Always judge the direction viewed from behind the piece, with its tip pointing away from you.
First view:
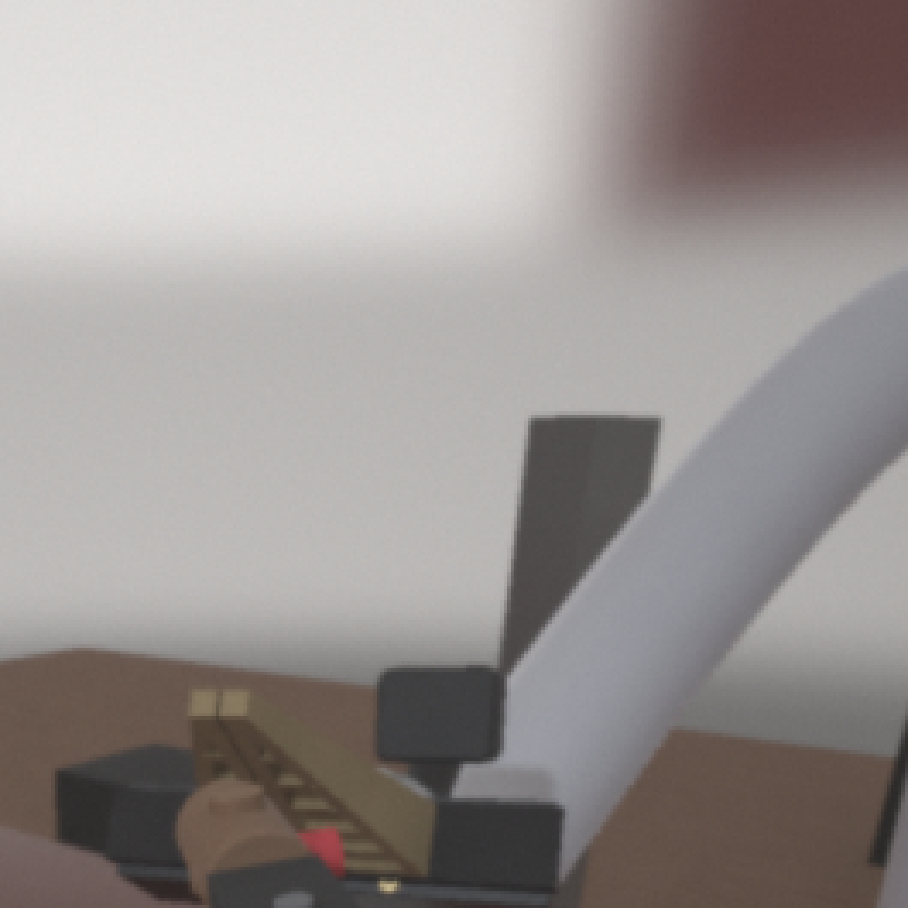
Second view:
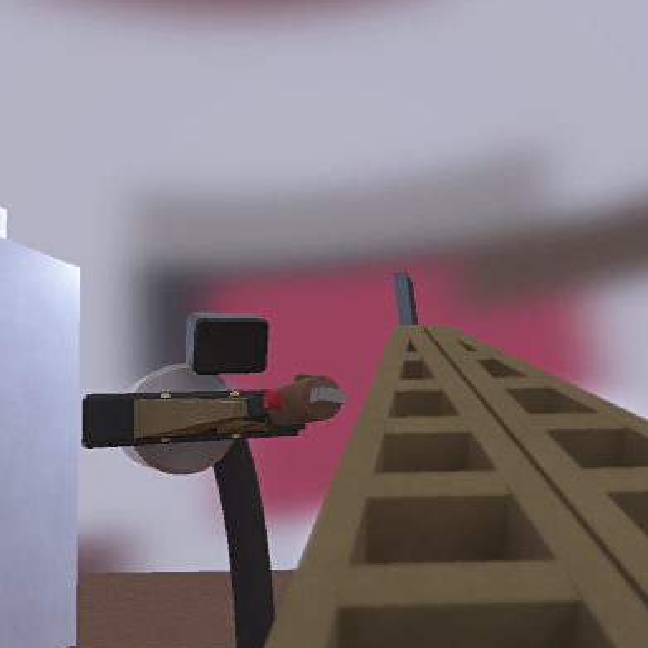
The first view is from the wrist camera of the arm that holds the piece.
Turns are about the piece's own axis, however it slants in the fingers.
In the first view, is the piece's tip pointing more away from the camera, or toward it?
Away
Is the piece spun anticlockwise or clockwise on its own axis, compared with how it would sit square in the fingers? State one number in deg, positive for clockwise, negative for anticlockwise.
-9
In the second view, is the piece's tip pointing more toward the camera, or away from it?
Toward
